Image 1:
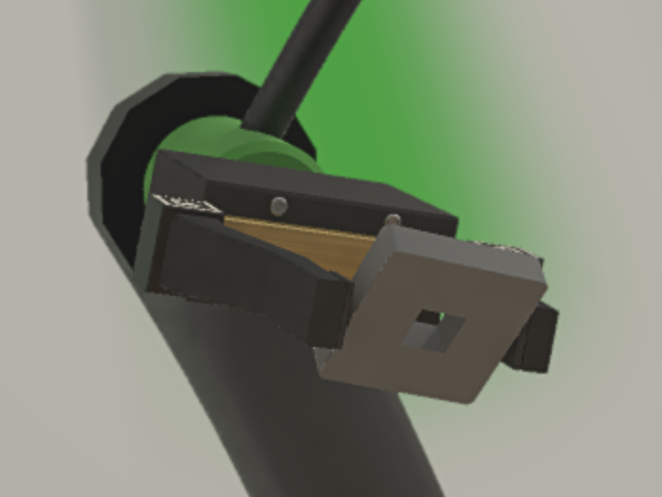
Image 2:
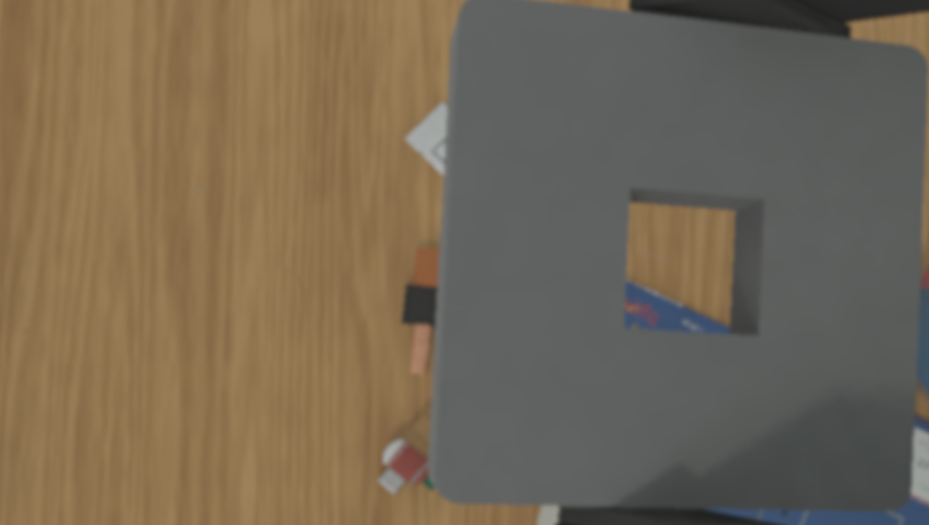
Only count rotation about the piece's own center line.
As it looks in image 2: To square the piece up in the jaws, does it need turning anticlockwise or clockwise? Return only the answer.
Clockwise

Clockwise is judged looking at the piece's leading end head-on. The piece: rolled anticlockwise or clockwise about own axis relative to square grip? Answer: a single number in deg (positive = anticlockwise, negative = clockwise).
-5.1

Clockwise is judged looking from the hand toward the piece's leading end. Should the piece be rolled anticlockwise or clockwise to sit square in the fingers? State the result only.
Clockwise

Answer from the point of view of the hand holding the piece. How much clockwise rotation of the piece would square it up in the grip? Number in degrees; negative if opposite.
5.1
